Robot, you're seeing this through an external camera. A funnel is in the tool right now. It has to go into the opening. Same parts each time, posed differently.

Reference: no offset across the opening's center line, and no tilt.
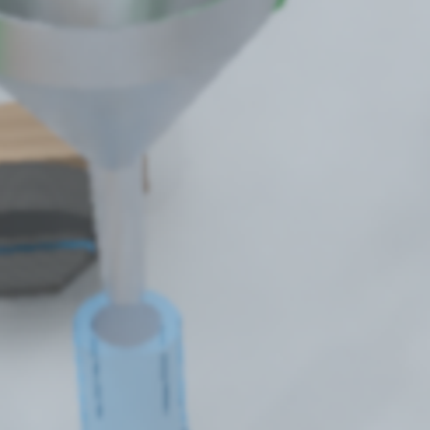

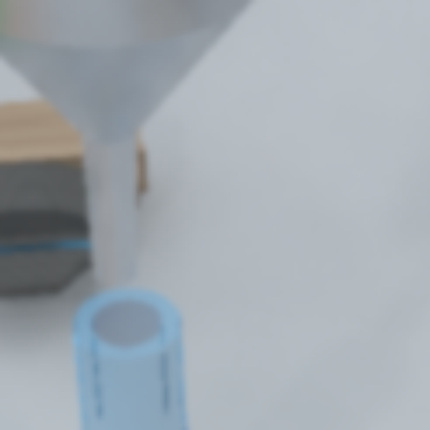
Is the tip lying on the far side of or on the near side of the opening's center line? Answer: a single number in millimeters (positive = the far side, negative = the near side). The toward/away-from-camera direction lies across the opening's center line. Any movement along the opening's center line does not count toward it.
0.6
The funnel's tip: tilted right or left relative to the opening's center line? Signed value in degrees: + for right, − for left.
-1.2
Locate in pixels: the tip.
(115, 273)
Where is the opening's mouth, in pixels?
(127, 323)
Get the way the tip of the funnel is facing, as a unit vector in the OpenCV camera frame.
[-0.04, 0.79, 0.61]

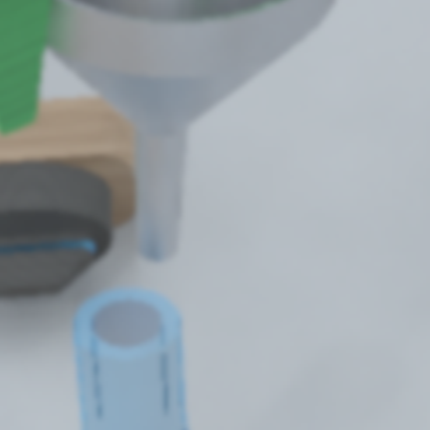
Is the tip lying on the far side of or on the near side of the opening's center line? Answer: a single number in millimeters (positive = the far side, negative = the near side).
6.3
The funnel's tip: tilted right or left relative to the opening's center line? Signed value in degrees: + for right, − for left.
-3.4
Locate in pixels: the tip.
(157, 246)
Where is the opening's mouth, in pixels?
(127, 323)
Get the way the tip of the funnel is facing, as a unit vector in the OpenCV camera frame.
[-0.09, 0.70, 0.71]
